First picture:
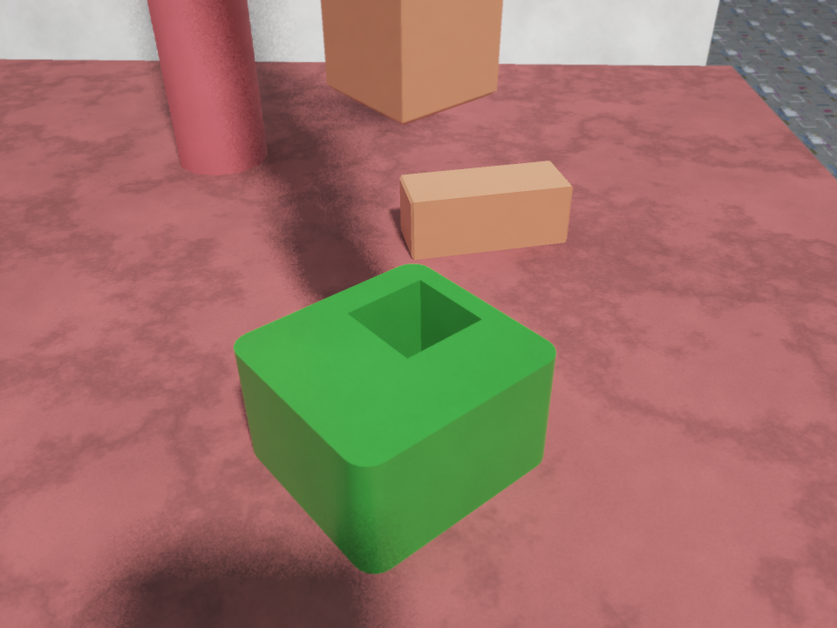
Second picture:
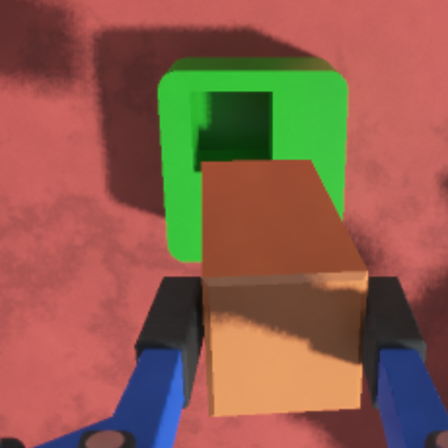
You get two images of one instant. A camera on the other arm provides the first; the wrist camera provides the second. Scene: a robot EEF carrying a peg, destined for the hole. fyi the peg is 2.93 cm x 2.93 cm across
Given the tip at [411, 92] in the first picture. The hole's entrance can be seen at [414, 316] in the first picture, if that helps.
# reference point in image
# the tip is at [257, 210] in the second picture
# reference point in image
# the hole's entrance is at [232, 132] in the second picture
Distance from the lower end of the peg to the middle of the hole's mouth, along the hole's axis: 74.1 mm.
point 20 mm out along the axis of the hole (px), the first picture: [413, 261]
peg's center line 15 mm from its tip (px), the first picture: [411, 29]
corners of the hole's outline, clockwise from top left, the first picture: [347, 313], [420, 279], [482, 319], [407, 358]
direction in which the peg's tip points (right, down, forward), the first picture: [0.00, 0.78, 0.62]
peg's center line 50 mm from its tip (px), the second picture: [273, 288]
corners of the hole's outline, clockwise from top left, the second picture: [189, 92], [272, 91], [272, 171], [193, 172]
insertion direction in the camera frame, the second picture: [-0.05, -0.39, 0.92]
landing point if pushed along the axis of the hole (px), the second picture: [253, 149]
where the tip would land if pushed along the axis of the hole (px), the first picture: [415, 335]

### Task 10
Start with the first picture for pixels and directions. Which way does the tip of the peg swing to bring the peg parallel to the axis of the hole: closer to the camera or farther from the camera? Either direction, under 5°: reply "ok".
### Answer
ok

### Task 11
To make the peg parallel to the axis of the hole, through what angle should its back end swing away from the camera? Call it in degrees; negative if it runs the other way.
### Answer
3.3

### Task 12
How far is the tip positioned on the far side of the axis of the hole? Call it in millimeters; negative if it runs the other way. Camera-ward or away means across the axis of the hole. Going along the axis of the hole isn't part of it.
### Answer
-10.0

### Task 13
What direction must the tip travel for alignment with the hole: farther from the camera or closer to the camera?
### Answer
farther

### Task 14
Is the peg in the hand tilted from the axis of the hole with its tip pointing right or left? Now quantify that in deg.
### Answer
left, 0.7°
